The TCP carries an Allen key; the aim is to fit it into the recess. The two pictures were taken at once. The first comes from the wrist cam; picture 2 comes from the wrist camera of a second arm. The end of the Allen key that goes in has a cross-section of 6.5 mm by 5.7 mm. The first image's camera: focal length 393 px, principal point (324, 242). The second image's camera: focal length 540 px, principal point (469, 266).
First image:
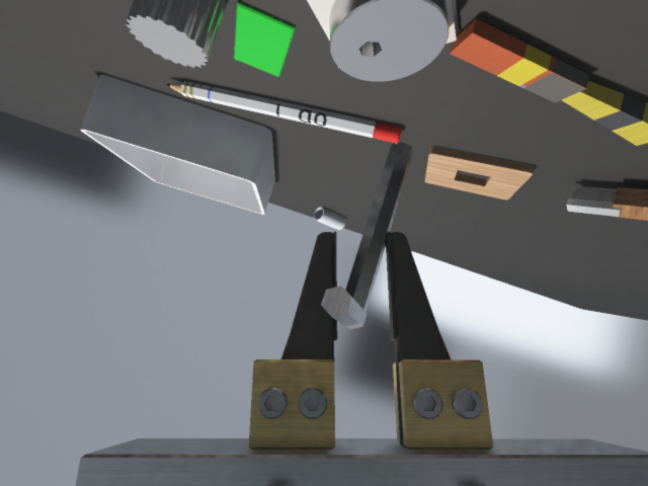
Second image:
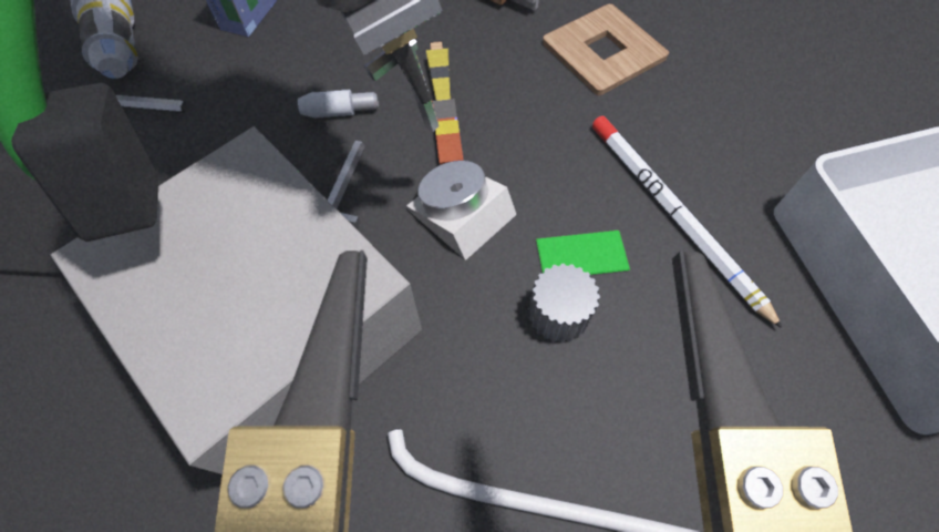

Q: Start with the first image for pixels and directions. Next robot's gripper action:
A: Tilt the Allen key's back end 20° right and 6° to the far side, pivoting on its tip. Turn it 7° counterclockwise, as seen from its back end. Shift the Allen key 6 mm left and 2 mm to the near side. Then guide it straight in.
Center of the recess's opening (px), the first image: (370, 49)
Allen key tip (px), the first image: (402, 147)
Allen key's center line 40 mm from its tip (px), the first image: (359, 289)
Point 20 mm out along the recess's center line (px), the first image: (375, 111)
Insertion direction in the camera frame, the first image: [-0.04, -0.97, 0.24]
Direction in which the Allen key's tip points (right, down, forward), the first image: [0.31, -0.92, 0.25]
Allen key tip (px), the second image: (432, 125)
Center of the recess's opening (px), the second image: (456, 187)
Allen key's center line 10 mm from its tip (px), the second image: (427, 111)
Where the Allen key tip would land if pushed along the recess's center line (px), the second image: (452, 179)
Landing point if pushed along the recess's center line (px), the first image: (392, 49)

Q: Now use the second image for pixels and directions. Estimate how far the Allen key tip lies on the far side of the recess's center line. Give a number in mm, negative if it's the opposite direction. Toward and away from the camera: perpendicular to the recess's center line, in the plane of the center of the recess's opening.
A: 6

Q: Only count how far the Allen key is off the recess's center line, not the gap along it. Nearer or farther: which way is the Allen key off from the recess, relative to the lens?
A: Farther
